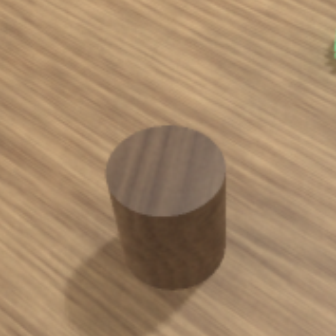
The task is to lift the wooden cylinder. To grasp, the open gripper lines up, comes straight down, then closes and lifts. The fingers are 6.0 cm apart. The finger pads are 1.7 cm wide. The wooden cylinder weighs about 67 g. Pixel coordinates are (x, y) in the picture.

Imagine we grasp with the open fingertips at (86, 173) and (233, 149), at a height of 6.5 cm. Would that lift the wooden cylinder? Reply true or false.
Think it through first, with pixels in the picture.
Way in: clear.
Between the pads: nothing. They close 0.8 cm short of it.
Answer: false
